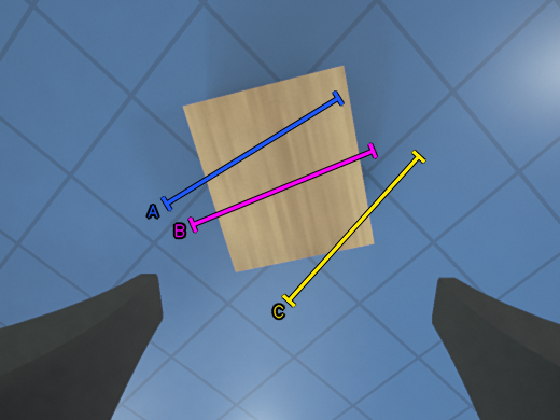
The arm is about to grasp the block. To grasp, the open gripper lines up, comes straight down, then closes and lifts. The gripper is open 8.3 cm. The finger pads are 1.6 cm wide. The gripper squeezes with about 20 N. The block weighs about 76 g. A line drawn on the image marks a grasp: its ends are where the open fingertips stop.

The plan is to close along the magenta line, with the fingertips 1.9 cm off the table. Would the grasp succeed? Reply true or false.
true
